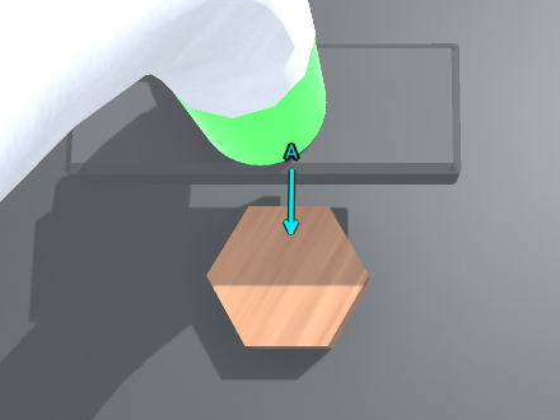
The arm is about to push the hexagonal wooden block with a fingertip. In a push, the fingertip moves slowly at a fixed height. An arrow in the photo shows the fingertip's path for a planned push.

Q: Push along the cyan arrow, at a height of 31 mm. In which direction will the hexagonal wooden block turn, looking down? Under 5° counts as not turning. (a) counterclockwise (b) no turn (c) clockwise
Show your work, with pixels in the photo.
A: The push goes from (291, 170) to (290, 232).
In the photo, it goes mostly down.
The center of mass is at (292, 280).
The push's line passes through the center of mass.
Pushing down, through the center of mass, slides it with almost no turn.
Answer: b
